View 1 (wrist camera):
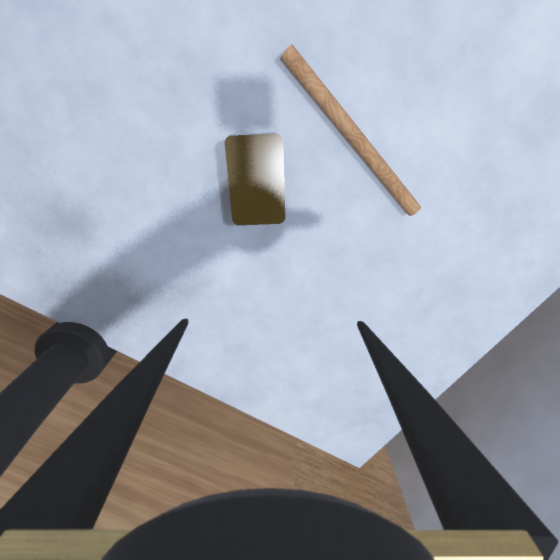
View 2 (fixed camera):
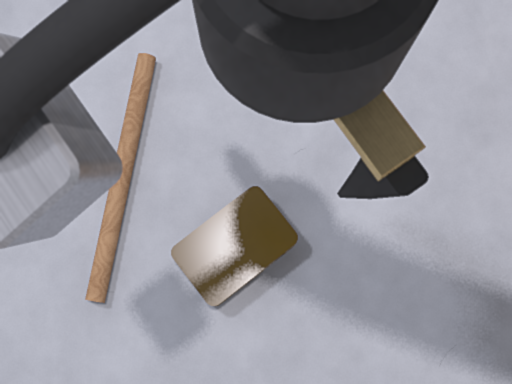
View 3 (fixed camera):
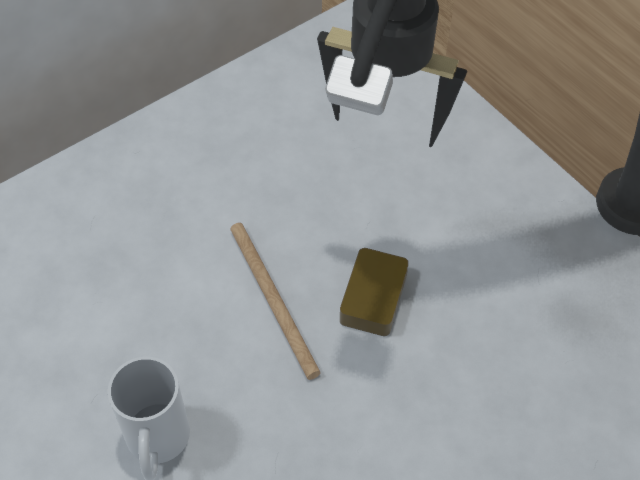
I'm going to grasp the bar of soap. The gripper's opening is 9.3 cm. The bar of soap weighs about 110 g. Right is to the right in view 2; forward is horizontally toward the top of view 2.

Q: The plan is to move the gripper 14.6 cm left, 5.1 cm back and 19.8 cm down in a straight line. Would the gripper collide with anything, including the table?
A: No
